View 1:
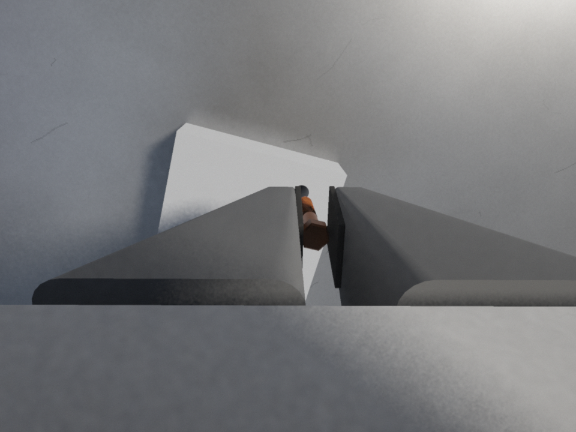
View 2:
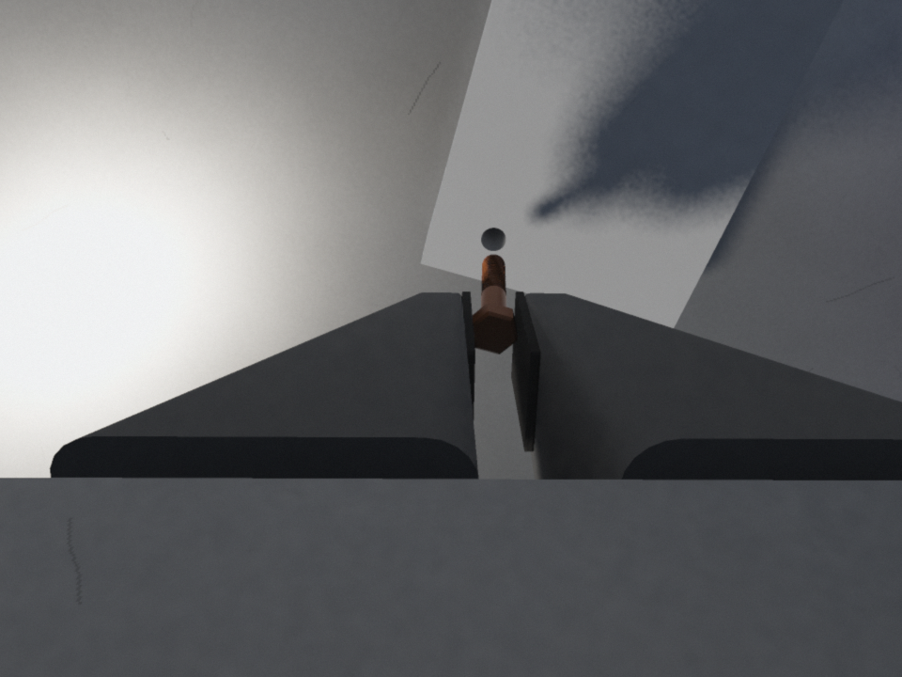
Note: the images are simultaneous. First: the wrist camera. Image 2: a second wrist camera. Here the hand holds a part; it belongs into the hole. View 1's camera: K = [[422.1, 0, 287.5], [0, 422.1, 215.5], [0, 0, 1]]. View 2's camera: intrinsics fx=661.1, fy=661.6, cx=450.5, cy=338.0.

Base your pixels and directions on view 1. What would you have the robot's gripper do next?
It's lined up and straight, so slide it straight in.
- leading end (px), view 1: [304, 202]
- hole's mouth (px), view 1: [301, 192]
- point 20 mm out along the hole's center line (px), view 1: [308, 215]
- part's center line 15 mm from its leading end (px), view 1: [310, 222]
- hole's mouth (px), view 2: [493, 239]
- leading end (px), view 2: [493, 264]
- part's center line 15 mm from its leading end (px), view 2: [493, 304]
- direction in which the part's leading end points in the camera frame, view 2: [0.05, -0.50, 0.87]
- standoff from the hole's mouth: 10.8 mm
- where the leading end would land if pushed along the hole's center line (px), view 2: [493, 241]
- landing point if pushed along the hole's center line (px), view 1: [301, 191]
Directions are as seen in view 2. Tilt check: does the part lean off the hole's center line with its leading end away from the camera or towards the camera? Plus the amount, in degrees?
0°
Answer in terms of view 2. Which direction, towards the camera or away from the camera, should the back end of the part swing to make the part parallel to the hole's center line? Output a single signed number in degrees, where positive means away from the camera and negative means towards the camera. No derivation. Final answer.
0
